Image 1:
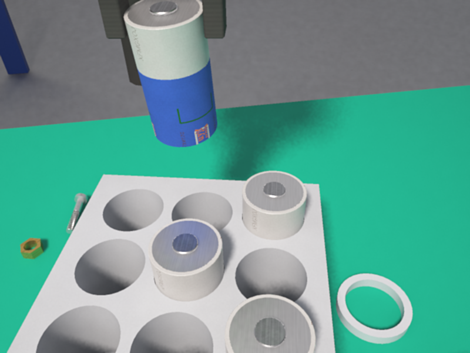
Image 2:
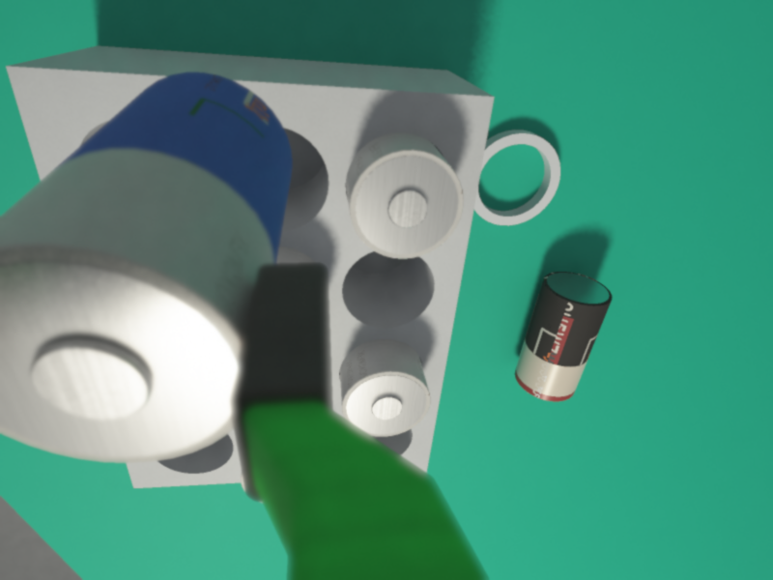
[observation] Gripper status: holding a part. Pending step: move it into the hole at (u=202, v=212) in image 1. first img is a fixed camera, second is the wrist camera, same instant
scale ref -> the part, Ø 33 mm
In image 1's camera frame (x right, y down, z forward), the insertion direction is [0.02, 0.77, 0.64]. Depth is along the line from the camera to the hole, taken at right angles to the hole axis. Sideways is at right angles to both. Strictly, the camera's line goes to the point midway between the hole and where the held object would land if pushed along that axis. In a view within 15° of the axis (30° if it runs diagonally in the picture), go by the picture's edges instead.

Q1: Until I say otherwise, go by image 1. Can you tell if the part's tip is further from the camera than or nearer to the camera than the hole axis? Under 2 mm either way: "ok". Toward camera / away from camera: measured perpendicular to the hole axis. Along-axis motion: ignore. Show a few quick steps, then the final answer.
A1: Image 1: tip at (185, 126), hole at (202, 212)
Image 2: tip at (211, 156), hole at (273, 181)
Let g be the gap along the axis, d the offset away from image 1's camera, and s the offset to the right in image 1
s ≈ -3.4 mm
In image 1 it looks 45.2 mm out along the axis: 0.71 g + 0.7 d + 0.01 s = 45.2
In image 2 it looks -1.5 mm out along the axis: 0.33 g - 0.82 d - 0.46 s = -1.5
Solving: g = 43.0 mm, d = 21.0 mm
Final answer: further
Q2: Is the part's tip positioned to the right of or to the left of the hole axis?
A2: left
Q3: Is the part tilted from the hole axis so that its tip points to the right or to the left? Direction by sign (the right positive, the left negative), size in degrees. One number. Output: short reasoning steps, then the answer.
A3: Tip at (185, 126)
50 mm back along its center line: (168, 35)
If it were straight, that would be at (174, 30)
The difference has a component of 6.2 px to the left
At about 2.32 px/mm, that's 6.2 / 2.32 = 2.7 mm
Its tail end leans asin(2.7 / 50) = 3° that way, so its tip points to the right
Final answer: 3
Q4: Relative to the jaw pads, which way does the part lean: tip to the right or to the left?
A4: right
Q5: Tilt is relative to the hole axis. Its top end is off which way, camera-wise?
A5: Toward the camera.
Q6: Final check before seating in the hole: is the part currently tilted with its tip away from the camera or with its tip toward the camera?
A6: It is tilted with its tip 6° away from the camera.
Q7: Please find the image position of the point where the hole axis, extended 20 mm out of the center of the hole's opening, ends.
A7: (199, 185)
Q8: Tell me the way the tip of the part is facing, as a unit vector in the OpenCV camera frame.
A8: [0.06, 0.69, 0.72]
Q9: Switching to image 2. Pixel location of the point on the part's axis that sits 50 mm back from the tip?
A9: (130, 310)
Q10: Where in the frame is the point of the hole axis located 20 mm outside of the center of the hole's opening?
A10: (268, 206)
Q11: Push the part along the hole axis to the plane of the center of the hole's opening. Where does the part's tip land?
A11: (240, 113)
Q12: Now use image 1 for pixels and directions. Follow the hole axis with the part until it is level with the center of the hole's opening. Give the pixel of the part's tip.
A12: (193, 188)
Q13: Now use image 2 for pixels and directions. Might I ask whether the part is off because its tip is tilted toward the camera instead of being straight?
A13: Yes
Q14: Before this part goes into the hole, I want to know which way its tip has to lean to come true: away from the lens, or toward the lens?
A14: Away from the lens
